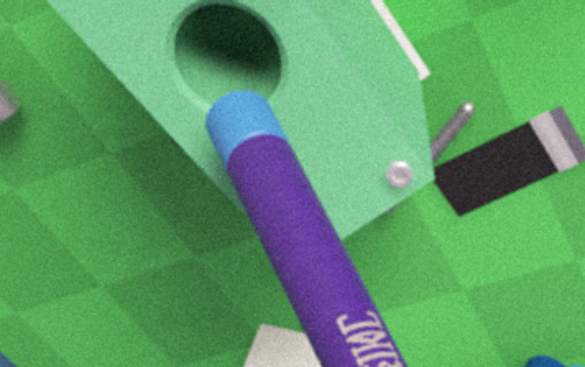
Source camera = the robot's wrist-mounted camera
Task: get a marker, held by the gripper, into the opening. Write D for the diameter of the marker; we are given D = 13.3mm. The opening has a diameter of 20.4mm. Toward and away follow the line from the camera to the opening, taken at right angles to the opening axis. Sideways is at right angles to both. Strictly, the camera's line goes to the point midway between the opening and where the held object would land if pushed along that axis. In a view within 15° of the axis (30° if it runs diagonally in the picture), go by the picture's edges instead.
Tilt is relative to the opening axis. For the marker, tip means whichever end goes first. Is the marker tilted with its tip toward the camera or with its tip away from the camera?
It's tilted 11° with its tip toward the camera.
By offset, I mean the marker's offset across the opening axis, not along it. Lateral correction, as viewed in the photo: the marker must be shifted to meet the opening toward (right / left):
Left
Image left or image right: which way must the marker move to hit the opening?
Image left
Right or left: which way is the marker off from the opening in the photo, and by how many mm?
Right, 4.0 mm
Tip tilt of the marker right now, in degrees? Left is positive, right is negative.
+26°
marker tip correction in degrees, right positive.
26
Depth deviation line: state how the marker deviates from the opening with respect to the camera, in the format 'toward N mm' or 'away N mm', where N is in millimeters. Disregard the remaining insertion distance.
away 6.7 mm
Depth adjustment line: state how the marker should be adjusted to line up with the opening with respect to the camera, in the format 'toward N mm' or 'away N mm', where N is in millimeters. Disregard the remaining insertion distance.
toward 6.7 mm
